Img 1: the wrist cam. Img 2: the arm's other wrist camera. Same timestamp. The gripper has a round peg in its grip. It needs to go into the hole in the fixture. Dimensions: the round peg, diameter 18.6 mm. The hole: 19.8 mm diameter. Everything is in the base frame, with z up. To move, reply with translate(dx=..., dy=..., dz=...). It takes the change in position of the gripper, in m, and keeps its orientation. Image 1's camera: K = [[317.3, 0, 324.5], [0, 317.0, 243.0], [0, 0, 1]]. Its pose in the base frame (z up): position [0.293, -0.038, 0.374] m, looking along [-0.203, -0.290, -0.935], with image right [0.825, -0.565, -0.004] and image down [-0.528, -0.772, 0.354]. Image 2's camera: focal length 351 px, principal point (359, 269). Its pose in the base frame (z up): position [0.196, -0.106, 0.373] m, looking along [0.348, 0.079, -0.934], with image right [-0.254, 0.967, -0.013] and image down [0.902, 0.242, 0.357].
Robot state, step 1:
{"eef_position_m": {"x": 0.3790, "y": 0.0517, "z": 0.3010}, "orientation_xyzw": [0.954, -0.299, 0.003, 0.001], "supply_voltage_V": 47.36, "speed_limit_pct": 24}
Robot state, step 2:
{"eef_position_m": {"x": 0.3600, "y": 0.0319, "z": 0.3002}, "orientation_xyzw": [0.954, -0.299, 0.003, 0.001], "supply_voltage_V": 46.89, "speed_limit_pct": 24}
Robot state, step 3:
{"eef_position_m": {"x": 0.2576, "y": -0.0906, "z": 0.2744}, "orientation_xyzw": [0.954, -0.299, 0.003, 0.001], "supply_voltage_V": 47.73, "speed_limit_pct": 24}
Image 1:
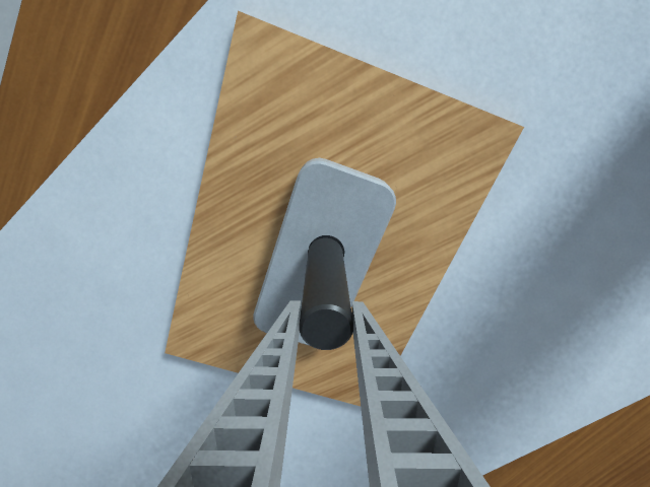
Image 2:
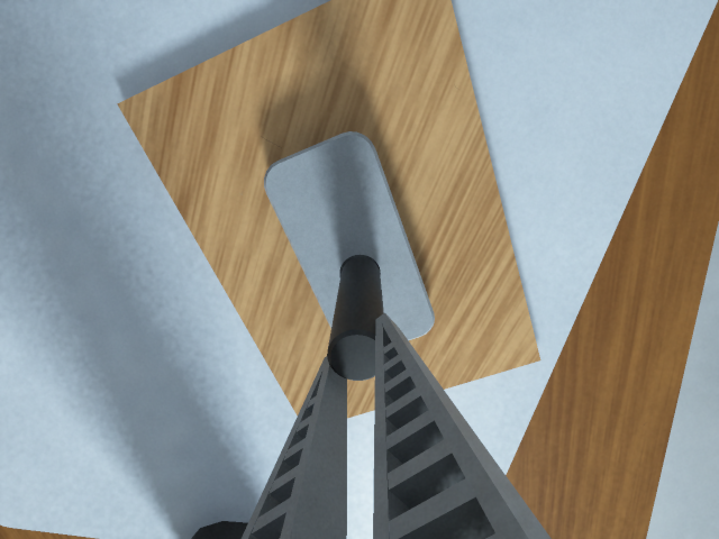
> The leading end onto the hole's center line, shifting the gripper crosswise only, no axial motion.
translate(dx=0.0004, dy=-0.0003, dz=0.0000)
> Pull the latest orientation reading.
[0.954, -0.299, 0.003, 0.001]
